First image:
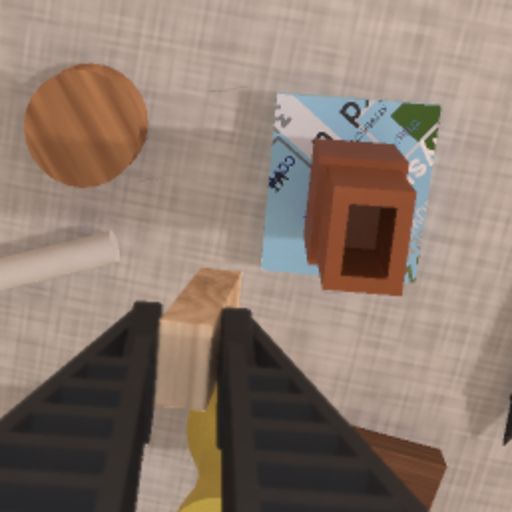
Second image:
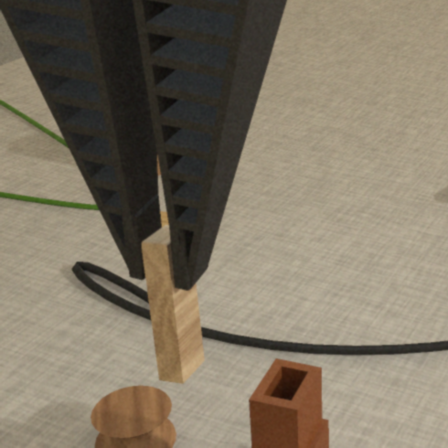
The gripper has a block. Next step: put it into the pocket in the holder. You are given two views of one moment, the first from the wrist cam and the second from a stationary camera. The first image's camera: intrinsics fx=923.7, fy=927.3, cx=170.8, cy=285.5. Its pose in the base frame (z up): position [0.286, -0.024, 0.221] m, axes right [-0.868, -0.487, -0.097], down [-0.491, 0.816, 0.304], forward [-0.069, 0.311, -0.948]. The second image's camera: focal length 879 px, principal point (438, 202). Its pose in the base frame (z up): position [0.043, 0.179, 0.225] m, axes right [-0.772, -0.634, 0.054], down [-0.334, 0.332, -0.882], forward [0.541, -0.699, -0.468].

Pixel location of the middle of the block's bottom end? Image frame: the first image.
(218, 302)
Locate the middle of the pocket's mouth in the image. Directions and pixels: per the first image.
(368, 242)
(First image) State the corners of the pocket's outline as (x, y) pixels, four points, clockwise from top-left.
(349, 203), (397, 207), (387, 279), (340, 275)
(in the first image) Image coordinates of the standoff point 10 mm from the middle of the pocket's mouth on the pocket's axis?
(373, 254)
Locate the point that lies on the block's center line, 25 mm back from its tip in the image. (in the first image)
(203, 328)
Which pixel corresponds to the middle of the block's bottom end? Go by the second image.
(182, 371)
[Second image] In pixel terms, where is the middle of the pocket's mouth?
(286, 383)
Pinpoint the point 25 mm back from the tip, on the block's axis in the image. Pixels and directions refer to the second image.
(174, 308)
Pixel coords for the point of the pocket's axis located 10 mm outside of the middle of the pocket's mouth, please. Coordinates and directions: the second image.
(285, 361)
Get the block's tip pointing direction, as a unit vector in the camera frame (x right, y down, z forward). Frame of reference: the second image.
[0.00, 0.93, 0.36]
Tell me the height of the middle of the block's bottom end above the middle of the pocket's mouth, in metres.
0.0088
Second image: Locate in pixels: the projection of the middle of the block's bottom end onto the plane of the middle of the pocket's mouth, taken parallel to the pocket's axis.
(184, 390)
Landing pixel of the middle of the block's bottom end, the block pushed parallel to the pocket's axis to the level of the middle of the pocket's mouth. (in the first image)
(220, 290)
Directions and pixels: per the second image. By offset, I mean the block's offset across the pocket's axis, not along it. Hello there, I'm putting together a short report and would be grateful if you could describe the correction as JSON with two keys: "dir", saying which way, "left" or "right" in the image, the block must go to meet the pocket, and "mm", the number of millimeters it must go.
{"dir": "right", "mm": 35.9}
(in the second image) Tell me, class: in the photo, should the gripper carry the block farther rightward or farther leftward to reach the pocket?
It should carry it farther rightward.
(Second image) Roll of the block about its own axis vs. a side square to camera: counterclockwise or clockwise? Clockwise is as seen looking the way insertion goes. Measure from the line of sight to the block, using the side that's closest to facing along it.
Clockwise
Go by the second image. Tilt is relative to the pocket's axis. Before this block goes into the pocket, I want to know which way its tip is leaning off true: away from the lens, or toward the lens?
Toward the lens
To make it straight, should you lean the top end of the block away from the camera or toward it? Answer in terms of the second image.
toward
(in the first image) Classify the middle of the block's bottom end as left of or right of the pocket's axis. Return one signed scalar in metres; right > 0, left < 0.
-0.0350
